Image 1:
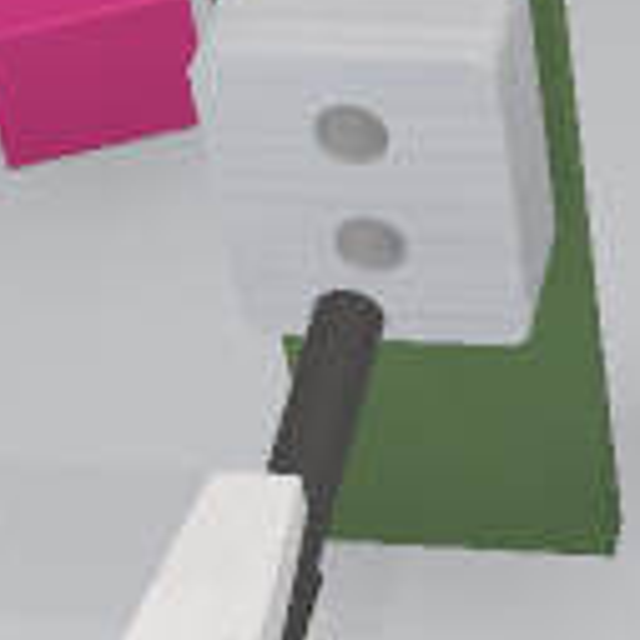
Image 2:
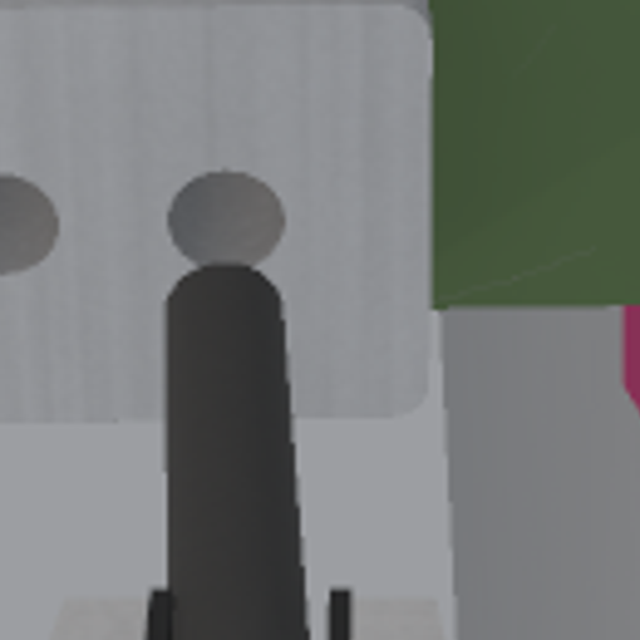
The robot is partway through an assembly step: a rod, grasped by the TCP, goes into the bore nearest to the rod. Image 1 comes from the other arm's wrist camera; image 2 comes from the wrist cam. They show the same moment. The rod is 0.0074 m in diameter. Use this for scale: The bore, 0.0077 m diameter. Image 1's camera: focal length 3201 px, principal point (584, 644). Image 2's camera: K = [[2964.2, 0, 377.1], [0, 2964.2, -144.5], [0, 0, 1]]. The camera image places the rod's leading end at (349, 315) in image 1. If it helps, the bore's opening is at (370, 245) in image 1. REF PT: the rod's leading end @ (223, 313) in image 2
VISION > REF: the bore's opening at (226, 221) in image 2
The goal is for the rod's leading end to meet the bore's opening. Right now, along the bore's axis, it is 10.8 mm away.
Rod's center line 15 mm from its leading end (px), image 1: (319, 421)
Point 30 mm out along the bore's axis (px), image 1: (309, 446)
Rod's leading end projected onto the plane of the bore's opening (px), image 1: (370, 245)
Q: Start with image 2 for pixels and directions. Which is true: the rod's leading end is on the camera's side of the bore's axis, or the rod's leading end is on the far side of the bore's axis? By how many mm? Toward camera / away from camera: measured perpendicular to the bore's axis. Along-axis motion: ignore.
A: 0.0 mm
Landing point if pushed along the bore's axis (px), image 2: (227, 221)
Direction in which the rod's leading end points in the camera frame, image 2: [-0.07, -0.41, 0.91]
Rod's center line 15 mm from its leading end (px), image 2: (230, 457)
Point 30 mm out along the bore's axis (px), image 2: (216, 502)
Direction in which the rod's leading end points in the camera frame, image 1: [0.15, -0.77, 0.62]
